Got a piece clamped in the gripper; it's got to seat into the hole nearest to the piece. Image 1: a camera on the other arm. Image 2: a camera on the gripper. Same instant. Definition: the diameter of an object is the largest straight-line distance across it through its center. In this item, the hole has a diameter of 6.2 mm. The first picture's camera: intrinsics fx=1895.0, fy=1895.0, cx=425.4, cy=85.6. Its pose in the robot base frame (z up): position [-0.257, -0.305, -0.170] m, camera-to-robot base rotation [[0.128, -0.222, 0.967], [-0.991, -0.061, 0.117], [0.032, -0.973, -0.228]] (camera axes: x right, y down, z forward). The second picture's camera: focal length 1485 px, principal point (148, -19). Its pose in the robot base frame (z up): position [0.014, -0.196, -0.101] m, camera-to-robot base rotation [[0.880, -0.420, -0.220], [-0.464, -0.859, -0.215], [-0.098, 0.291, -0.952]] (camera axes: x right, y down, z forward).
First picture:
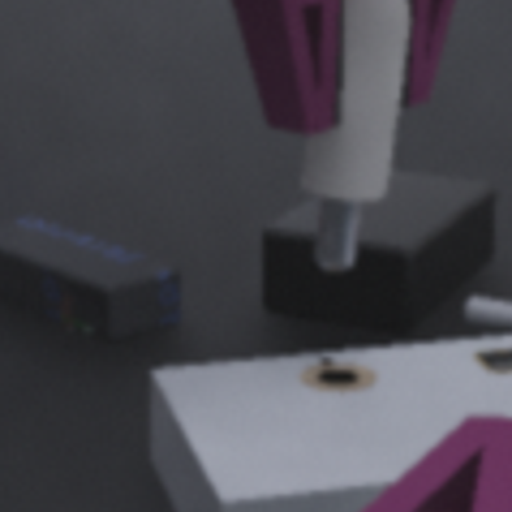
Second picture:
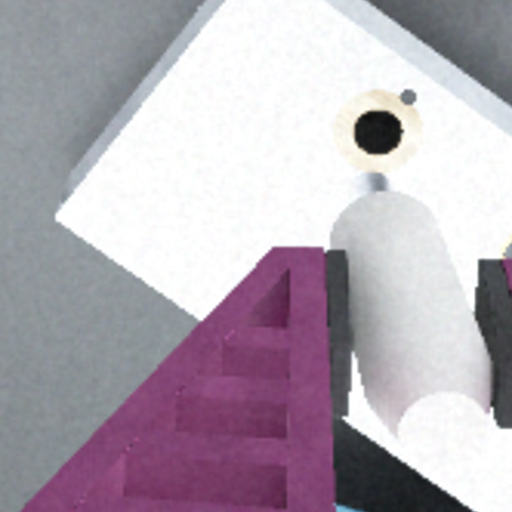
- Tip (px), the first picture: (332, 265)
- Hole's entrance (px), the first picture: (338, 377)
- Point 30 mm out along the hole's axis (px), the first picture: (343, 172)
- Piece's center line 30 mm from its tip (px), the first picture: (361, 53)
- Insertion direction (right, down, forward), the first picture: [-0.03, 0.97, 0.23]
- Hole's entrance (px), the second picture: (377, 132)
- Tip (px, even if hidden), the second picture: (369, 189)
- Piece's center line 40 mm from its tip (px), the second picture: (438, 412)
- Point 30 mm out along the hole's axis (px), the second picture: (392, 245)
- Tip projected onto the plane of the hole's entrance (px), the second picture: (363, 130)
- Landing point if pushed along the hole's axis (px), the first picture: (329, 380)

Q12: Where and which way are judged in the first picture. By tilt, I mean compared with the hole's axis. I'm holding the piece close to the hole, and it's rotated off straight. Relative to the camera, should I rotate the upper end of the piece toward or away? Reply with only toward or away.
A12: toward

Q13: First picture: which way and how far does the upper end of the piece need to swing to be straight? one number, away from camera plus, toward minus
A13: -3°

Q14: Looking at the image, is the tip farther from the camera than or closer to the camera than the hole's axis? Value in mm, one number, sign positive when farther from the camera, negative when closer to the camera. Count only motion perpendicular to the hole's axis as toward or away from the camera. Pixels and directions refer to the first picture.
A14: -1

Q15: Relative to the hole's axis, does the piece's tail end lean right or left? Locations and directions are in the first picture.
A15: Right

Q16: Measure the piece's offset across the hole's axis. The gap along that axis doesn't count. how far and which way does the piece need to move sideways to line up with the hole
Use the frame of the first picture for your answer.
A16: 1 mm right

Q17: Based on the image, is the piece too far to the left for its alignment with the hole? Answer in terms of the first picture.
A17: Yes
